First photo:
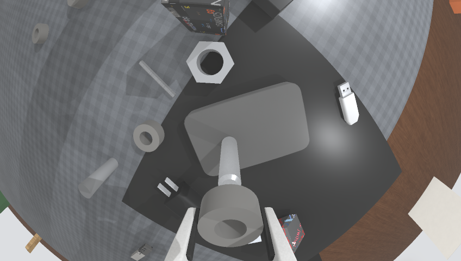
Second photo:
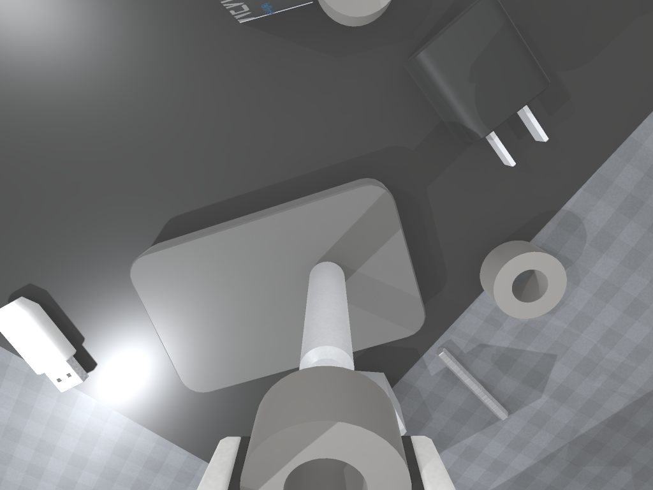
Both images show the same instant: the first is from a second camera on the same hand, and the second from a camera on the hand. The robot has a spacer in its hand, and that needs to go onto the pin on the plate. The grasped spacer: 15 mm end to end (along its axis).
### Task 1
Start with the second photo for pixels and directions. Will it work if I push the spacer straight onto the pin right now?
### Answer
Yes. It's lined up and straight, so slide it straight on.
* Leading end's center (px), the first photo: (230, 206)
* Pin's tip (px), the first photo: (229, 185)
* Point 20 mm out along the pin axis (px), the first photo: (229, 211)
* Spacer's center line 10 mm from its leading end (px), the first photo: (230, 221)
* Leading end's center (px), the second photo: (326, 426)
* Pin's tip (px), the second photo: (326, 375)
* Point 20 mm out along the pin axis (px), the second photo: (326, 441)
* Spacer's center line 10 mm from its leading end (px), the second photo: (325, 469)
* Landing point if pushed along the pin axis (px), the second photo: (326, 374)
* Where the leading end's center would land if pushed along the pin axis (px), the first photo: (229, 185)
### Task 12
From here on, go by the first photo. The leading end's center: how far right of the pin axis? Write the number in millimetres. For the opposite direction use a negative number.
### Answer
0
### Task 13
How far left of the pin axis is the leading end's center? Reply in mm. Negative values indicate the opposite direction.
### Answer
0
